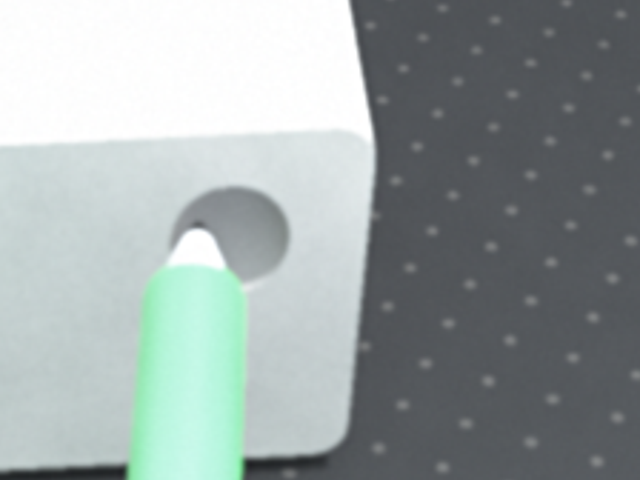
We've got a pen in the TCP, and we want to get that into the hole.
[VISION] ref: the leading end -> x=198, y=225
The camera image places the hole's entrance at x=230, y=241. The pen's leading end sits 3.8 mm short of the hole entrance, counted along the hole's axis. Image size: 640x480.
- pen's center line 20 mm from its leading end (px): x=191, y=350
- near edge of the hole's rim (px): x=225, y=186
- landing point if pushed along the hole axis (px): x=196, y=202

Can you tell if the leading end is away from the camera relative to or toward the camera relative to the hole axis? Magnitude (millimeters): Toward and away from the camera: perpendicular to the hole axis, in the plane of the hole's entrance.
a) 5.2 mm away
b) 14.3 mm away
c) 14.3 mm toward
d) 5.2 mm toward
d

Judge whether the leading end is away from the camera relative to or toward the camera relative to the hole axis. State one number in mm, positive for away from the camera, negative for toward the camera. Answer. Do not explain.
-5.2

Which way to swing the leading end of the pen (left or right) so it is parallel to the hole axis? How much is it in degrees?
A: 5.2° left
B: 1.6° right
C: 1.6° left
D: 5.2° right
A

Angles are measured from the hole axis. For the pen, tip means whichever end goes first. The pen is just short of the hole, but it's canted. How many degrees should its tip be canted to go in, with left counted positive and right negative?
+5.2°

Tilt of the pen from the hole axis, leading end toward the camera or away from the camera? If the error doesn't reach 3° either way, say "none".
none
